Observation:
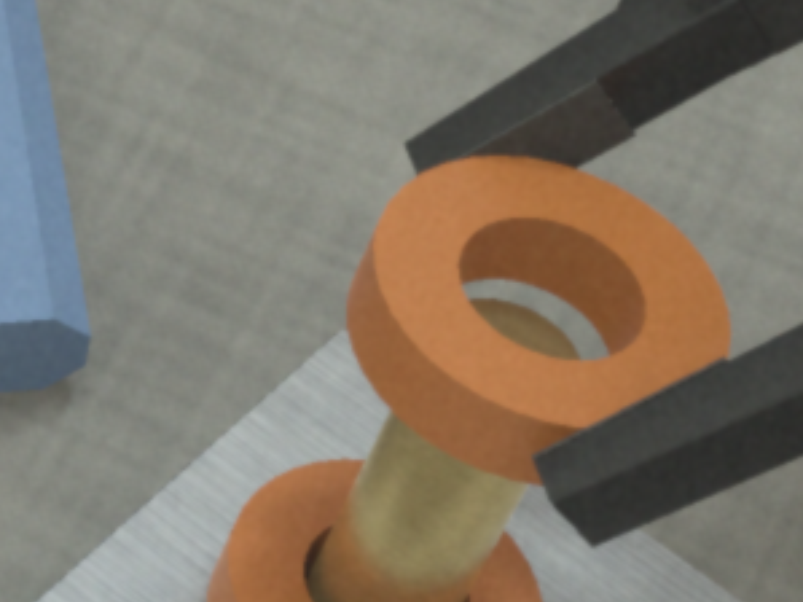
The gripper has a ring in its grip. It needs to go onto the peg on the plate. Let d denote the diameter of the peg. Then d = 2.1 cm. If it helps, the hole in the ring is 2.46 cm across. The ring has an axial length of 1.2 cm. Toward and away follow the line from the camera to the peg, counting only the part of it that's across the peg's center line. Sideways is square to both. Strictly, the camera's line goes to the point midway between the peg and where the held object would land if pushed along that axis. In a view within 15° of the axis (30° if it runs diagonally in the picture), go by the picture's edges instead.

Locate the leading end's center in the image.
(519, 349)
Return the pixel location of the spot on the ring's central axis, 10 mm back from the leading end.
(546, 298)
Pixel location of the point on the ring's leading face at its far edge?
(575, 243)
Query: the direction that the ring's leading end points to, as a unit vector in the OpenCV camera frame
[-0.14, 0.62, 0.77]
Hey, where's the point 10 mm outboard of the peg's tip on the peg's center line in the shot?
(532, 307)
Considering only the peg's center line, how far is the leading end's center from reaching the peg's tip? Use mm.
3 mm
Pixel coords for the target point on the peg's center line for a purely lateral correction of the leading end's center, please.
(512, 345)
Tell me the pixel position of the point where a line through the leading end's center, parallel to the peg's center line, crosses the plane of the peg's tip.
(513, 362)
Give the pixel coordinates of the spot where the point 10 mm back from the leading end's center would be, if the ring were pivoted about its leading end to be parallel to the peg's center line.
(546, 298)
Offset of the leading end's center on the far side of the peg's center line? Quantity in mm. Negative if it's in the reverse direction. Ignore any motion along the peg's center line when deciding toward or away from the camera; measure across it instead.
0
